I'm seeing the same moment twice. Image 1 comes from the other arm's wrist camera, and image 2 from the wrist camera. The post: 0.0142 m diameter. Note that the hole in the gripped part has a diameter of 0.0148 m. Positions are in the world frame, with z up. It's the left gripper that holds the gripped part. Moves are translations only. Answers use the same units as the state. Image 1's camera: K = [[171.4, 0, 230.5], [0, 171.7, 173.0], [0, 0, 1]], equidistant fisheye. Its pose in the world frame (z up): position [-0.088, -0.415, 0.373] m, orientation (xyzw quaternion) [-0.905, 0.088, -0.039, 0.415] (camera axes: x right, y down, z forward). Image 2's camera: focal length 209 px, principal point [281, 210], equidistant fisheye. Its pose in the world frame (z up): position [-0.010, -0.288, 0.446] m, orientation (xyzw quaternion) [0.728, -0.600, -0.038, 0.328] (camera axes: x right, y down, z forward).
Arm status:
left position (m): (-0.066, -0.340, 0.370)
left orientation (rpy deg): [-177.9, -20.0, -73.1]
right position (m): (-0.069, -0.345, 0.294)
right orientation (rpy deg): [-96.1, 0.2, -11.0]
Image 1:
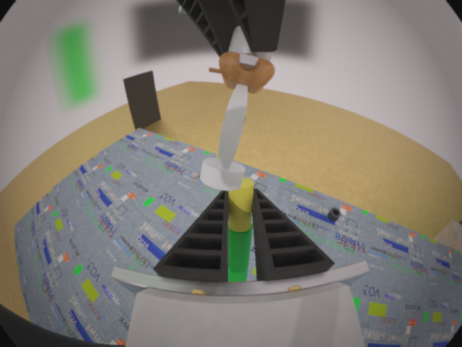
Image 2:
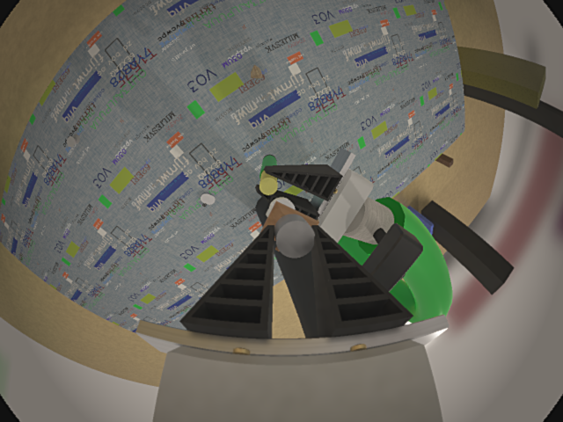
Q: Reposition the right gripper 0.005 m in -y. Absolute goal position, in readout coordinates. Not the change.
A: (-0.069, -0.350, 0.294)
